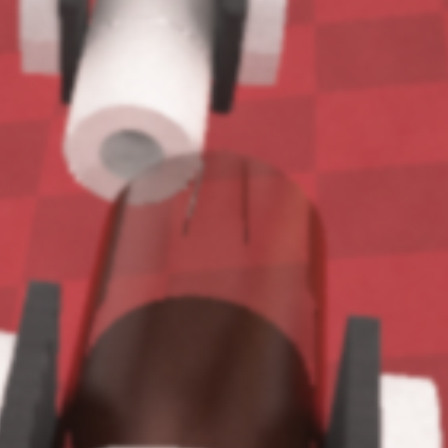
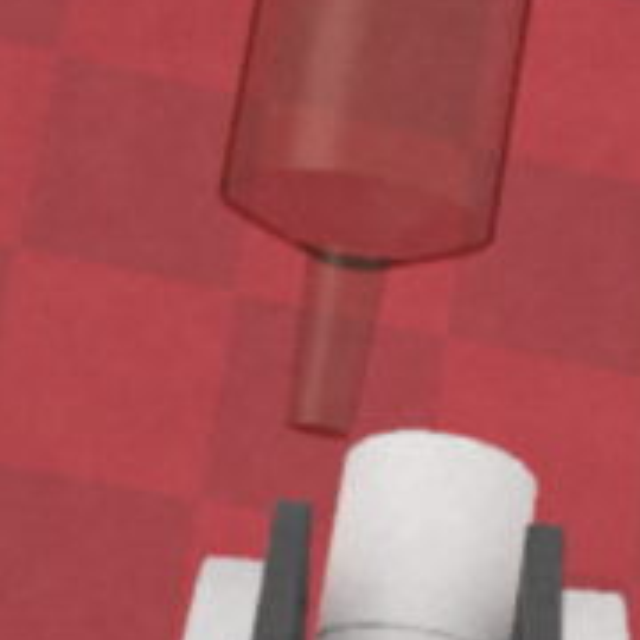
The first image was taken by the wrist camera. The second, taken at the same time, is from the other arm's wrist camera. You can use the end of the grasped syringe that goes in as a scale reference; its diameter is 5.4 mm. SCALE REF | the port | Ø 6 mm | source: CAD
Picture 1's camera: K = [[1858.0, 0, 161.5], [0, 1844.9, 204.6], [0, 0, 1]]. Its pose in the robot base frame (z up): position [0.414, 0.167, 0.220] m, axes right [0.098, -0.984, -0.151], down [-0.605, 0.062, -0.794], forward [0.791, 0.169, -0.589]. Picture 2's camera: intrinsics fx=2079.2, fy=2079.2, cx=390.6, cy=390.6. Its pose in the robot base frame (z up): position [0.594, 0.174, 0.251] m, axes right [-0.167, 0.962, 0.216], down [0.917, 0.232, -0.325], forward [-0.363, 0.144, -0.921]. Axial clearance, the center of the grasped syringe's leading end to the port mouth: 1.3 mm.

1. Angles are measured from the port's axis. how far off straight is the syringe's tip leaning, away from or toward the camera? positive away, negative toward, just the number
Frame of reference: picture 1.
+12°

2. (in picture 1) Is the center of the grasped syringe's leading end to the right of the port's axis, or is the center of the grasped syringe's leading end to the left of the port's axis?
right

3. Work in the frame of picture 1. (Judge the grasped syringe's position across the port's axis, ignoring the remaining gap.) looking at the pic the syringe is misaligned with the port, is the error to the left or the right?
to the right
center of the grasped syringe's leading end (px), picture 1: (223, 171)
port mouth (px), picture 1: (131, 155)
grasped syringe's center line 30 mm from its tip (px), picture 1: (201, 349)
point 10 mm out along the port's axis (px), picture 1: (119, 226)
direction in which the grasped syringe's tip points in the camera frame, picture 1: [0.08, -0.47, 0.88]
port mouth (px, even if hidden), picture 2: (441, 469)
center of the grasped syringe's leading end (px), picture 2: (318, 430)
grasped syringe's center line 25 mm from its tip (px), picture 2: (380, 75)
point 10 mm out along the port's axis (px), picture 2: (463, 333)
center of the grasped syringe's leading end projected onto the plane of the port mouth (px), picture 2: (315, 448)
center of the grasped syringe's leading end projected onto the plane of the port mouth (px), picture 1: (224, 162)
